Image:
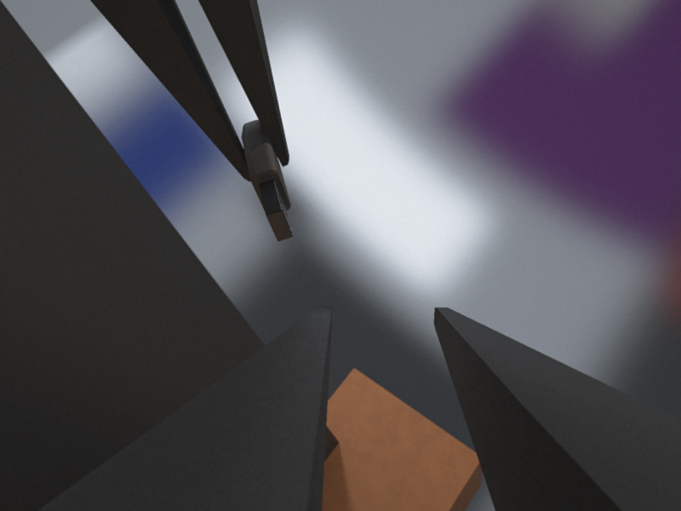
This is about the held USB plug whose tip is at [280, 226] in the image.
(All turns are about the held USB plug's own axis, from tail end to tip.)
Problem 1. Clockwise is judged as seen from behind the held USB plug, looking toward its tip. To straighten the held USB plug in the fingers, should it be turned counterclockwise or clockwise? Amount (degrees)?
10° clockwise
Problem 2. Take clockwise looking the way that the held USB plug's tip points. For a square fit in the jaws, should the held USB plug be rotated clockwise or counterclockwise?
Clockwise
